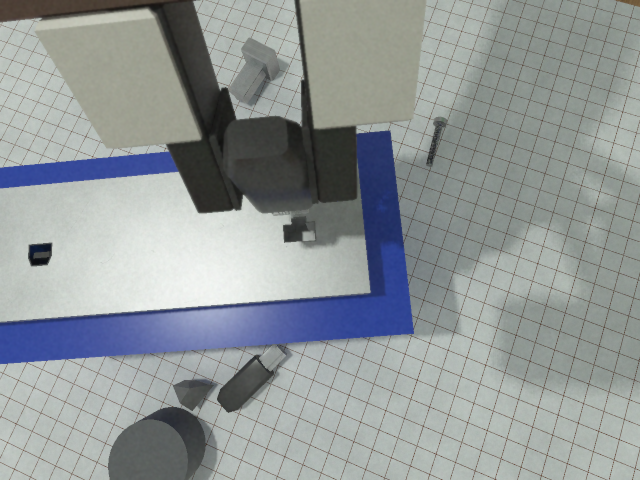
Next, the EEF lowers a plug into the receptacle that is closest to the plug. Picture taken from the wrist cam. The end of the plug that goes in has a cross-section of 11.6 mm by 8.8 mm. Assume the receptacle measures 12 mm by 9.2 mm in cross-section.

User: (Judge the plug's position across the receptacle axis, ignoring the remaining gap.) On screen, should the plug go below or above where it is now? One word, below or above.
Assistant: below
